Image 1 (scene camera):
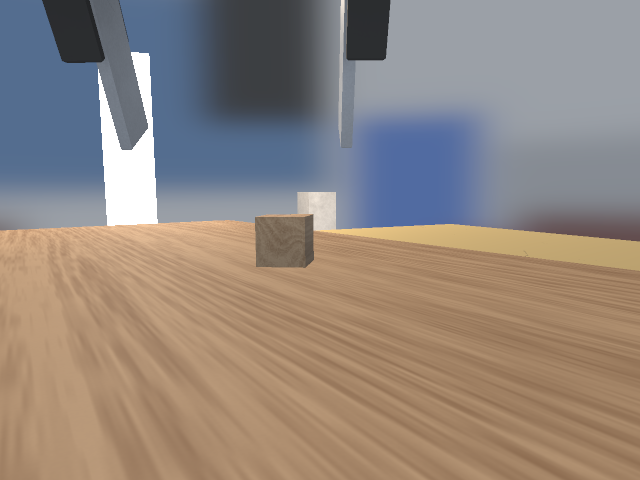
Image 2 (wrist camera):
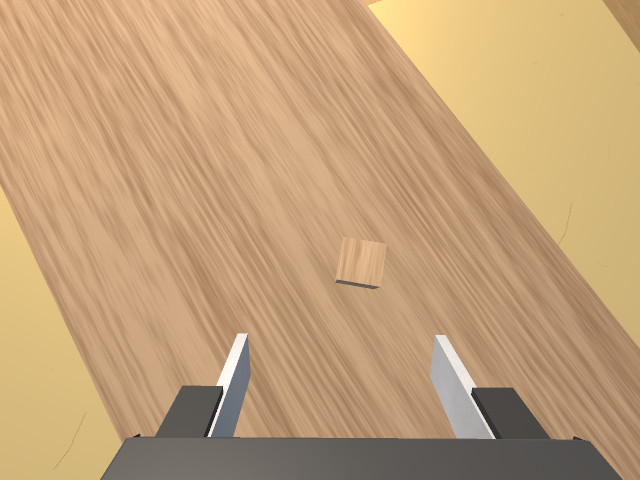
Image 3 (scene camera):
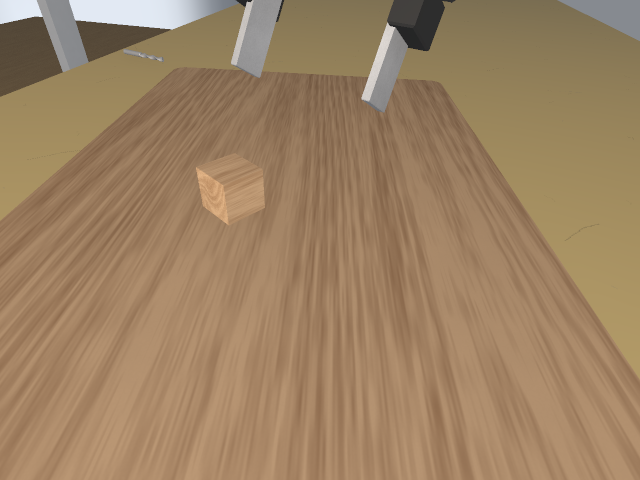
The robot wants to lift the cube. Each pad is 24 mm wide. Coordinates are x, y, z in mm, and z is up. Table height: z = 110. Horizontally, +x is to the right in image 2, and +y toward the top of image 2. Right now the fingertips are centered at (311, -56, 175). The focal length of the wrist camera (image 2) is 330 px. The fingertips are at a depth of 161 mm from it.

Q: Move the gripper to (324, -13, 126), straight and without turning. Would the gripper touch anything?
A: No

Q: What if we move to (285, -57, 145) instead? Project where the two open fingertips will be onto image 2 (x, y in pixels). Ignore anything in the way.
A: (216, 349) and (370, 350)
